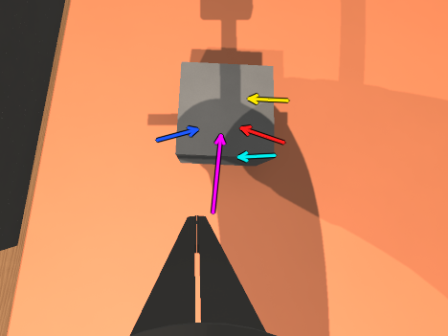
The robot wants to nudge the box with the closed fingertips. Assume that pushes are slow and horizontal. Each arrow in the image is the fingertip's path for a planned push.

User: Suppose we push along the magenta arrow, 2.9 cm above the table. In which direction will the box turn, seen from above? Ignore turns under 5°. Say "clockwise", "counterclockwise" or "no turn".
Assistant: no turn

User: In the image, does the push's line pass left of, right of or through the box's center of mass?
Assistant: Through it

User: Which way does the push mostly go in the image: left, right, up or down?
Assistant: up

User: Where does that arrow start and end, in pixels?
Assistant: From (213, 212) to (220, 135)
